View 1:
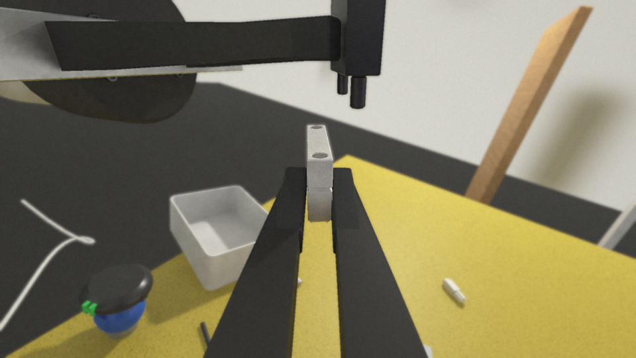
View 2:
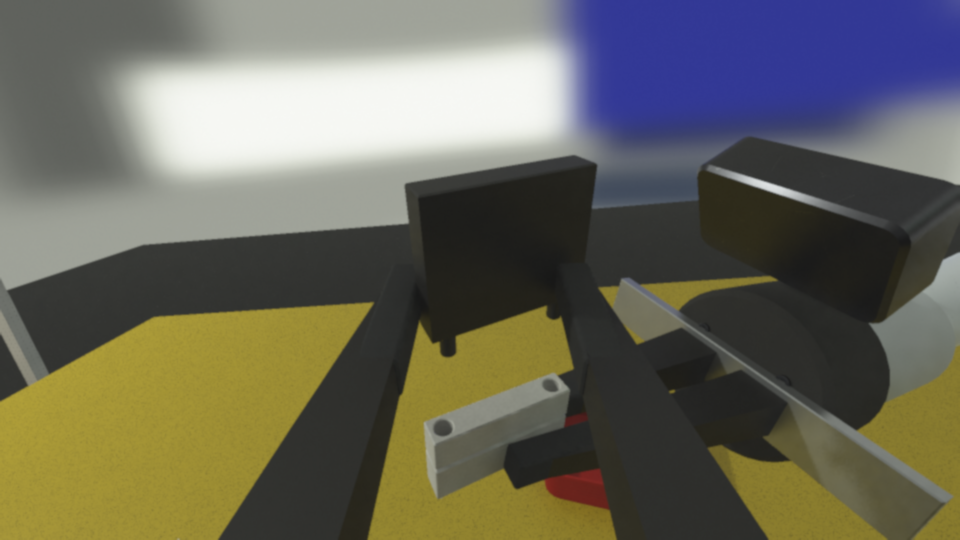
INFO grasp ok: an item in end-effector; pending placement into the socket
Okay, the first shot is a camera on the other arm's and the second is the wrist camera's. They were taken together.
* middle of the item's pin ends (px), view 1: x=348, y=100
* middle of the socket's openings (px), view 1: x=317, y=139
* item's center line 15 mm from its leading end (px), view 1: x=350, y=50
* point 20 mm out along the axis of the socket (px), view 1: x=317, y=83
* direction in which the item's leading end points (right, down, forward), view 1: [0.00, 0.92, 0.39]
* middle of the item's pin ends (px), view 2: x=503, y=333
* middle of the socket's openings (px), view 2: x=500, y=404
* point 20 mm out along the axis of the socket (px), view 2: x=503, y=348
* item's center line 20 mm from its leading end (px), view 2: x=504, y=273
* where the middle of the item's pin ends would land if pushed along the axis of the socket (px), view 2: x=501, y=374
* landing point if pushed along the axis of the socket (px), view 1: x=346, y=143

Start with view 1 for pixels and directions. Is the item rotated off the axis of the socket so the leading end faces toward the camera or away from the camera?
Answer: toward

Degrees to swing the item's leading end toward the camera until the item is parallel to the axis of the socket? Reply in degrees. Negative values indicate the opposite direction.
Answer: -2

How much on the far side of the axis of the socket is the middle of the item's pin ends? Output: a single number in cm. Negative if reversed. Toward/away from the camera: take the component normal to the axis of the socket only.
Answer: -0.50

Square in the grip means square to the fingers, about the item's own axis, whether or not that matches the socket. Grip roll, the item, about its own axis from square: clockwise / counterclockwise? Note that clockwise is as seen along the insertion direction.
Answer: counterclockwise

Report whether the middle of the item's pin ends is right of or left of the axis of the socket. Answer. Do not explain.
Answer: right

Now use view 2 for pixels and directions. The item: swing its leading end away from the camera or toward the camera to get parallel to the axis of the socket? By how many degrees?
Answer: 2° toward

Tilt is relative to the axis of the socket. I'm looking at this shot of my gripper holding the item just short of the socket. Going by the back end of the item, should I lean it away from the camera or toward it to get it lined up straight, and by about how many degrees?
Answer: Away from the camera, 2°
